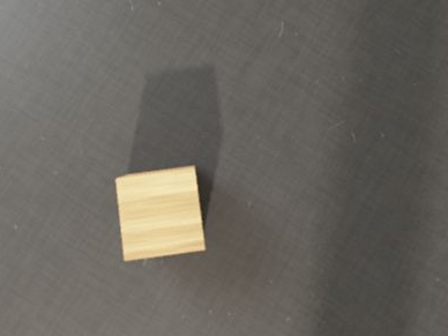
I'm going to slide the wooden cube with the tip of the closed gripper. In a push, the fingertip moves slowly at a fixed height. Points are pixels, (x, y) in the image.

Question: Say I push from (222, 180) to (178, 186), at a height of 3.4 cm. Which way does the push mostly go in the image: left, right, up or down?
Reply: left

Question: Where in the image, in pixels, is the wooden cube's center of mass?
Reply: (162, 208)

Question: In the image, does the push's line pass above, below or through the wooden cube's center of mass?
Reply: Above it

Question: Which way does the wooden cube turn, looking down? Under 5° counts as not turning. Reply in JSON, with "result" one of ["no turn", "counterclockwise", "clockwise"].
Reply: {"result": "counterclockwise"}
